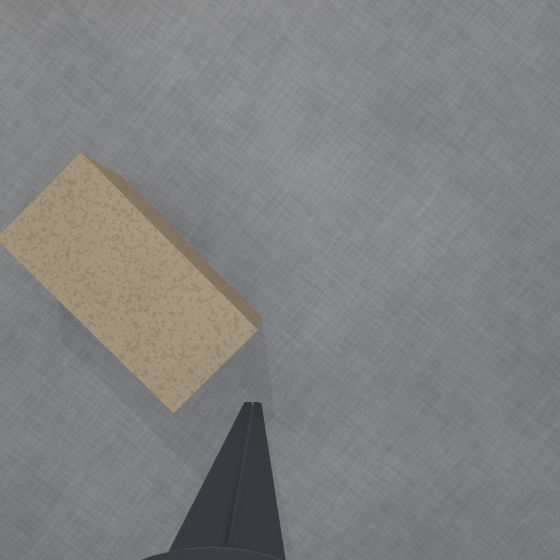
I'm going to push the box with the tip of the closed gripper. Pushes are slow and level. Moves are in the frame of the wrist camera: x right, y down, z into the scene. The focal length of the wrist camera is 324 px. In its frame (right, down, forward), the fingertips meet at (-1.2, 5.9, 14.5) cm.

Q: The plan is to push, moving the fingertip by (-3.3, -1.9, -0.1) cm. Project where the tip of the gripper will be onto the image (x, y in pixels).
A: (179, 369)

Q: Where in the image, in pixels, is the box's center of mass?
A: (144, 282)

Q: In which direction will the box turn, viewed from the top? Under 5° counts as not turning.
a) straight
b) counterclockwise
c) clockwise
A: c
